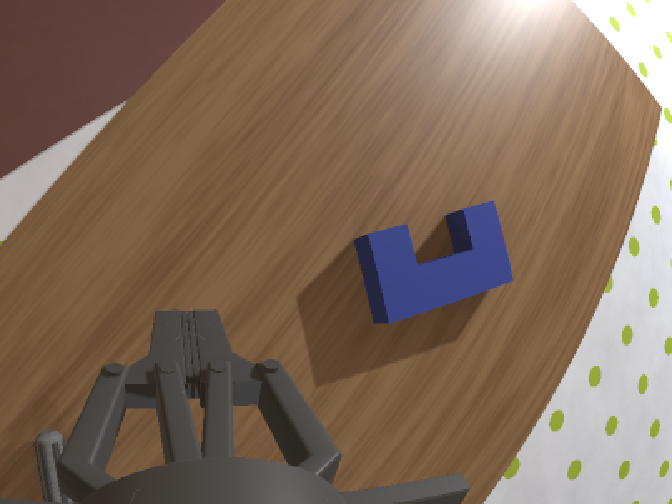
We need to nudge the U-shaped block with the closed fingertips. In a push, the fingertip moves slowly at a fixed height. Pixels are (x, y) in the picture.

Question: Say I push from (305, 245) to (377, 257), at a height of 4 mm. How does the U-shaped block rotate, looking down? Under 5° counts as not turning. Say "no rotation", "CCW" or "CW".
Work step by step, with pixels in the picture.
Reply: In the picture, it goes mostly right.
The center of mass is at (438, 266). Projected to the push's height, it's at (433, 267).
The push's line passes through the center of mass.
Pushing right, through the center of mass, slides it with almost no turn.
Answer: no rotation
